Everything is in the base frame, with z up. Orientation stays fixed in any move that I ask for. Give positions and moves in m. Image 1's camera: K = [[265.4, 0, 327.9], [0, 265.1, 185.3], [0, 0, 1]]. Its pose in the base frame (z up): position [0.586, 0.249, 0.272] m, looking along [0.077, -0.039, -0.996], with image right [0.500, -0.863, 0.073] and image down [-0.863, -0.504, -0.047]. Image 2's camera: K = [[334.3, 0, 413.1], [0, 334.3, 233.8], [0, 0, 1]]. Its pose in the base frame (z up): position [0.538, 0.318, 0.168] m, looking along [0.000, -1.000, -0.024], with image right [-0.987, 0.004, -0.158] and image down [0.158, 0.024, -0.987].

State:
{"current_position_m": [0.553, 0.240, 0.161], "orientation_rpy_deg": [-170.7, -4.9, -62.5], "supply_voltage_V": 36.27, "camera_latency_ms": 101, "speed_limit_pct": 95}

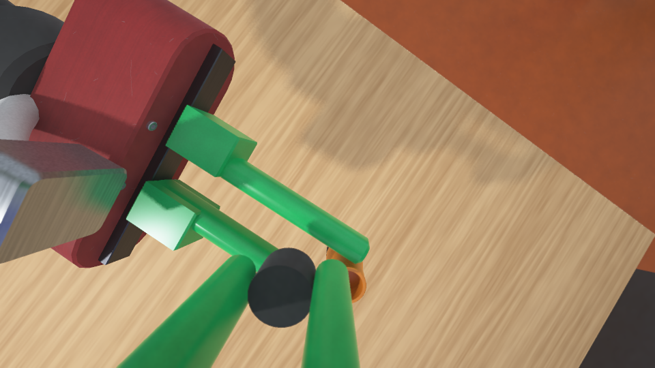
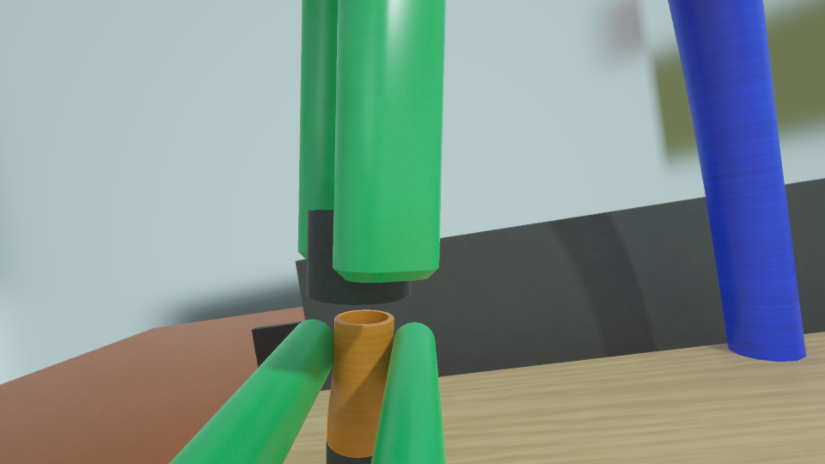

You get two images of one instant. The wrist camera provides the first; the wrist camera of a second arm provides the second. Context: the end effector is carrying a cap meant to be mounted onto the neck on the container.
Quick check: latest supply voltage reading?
36.27 V
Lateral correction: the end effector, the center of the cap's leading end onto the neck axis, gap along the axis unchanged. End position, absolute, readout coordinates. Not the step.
[0.556, 0.211, 0.161]
